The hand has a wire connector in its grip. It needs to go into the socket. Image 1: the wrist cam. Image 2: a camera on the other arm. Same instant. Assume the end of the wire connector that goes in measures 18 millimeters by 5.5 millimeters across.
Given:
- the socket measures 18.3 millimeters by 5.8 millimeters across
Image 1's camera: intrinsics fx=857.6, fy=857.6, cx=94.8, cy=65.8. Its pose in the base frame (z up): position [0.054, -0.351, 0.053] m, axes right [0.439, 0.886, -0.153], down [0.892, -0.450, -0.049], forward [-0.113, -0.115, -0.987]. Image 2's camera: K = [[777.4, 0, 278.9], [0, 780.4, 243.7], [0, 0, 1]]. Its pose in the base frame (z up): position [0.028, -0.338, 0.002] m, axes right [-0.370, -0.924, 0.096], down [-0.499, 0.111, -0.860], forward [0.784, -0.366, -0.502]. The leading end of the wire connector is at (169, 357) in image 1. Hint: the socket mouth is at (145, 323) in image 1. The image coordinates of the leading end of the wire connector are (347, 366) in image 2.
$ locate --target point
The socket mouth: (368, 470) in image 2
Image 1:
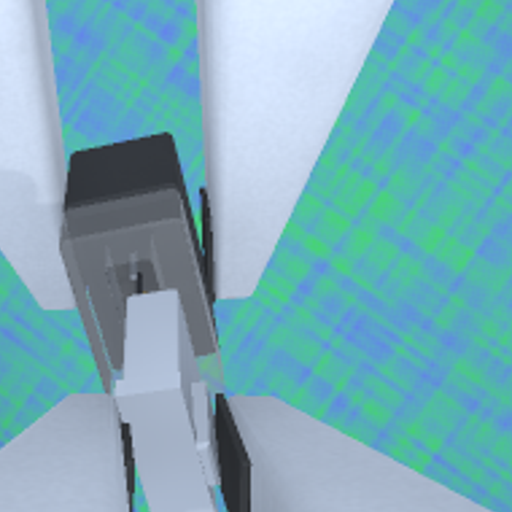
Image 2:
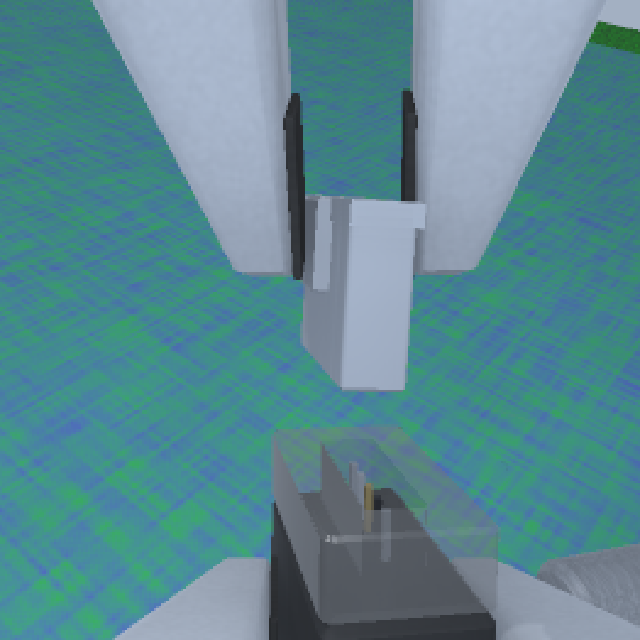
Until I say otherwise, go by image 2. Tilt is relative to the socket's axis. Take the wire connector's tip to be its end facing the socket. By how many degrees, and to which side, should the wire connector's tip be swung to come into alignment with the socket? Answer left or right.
2.4 degrees, right
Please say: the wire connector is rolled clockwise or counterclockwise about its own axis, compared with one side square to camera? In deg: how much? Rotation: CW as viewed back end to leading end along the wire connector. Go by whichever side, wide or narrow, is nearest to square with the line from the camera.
counterclockwise, 14.5 deg
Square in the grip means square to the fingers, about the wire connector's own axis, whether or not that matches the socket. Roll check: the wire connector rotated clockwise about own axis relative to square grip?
no
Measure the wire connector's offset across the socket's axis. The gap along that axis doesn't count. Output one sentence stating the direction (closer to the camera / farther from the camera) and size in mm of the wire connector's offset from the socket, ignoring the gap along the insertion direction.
The wire connector is 4.8 mm closer to the camera.
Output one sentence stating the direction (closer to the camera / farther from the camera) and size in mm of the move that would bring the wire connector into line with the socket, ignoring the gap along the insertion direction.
Move it 4.8 mm farther from the camera.
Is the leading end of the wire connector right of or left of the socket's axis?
left
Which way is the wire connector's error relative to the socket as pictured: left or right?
Left
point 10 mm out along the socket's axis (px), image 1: (147, 382)
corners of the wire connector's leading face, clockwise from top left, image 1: (126, 294), (177, 286), (210, 415), (162, 422)
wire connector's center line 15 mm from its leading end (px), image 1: (170, 470)
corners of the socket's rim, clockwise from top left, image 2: (320, 440), (372, 438), (429, 507), (364, 510)
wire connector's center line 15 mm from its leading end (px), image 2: (357, 200)
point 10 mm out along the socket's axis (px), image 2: (371, 369)
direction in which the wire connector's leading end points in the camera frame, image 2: [-0.06, 1.00, 0.07]
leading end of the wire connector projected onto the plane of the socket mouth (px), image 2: (344, 487)
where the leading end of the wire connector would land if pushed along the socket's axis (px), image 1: (165, 292)
